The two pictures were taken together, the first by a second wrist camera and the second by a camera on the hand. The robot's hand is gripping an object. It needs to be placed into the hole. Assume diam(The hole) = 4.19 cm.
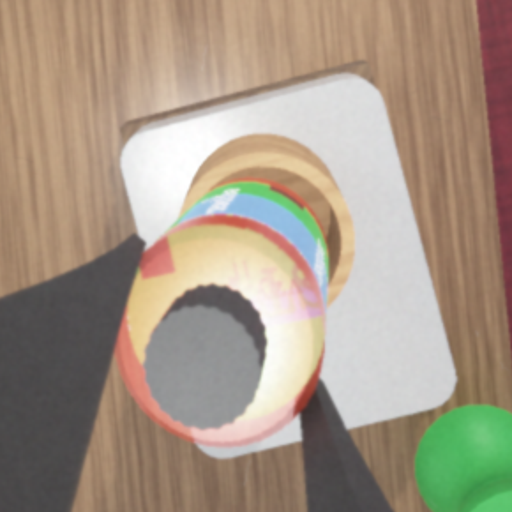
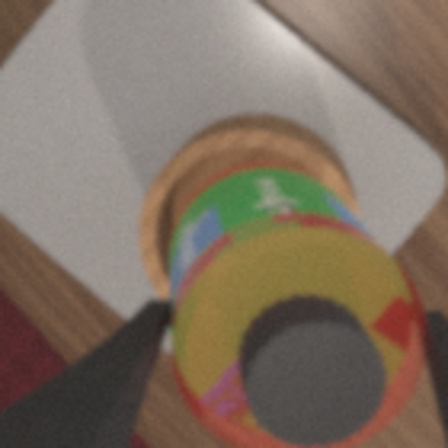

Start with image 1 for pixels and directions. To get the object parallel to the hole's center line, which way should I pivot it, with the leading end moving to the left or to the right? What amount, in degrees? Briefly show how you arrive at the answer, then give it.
Leading end at x=252, y=252
50 mm back along its center line: x=221, y=322
If it were straight, that would be at x=254, y=347
The difference has a component of 31.8 px to the left
At about 5.33 px/mm, that's 31.8 / 5.33 = 6.0 mm
Its back end leans asin(6.0 / 50) = 7° that way, so its leading end points to the right
=> Left, 7°
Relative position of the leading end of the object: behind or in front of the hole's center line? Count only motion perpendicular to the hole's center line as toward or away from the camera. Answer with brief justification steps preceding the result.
Image 1: leading end at x=252, y=252, hole at x=264, y=242
Image 2: leading end at x=262, y=250, hole at x=249, y=239
Let g be the gap along the axis, d the offset away from image 1's camera, and s the offset to the right in image 1
s ≈ -3.2 mm
In image 1 it looks 2.3 mm out along the axis: 0.32 g + 0.95 d + 0.02 s = 2.3
In image 2 it looks 1.6 mm out along the axis: 0.27 g - 0.61 d + 0.75 s = 1.6
Solving: g = 11.6 mm, d = -1.4 mm
=> In front
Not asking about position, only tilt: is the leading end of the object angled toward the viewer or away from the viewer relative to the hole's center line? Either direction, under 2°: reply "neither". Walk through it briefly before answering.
Leading end at x=252, y=252
50 mm back along its center line: x=221, y=322
If it were straight, that would be at x=254, y=347
The difference has a component of 24.2 px toward the viewer
At about 5.32 px/mm, that's 24.2 / 5.32 = 4.5 mm
Its back end leans asin(4.5 / 50) = 5° that way, so its leading end points away from the viewer
=> Away
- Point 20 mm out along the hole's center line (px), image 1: x=266, y=270
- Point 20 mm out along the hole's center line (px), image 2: x=243, y=265
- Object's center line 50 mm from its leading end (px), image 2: x=296, y=335
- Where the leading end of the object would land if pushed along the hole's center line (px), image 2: x=265, y=236
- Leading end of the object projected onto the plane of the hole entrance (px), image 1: x=252, y=237
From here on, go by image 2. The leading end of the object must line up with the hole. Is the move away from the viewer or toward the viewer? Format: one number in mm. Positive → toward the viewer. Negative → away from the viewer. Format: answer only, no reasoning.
-1.5
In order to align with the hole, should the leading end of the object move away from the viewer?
Yes
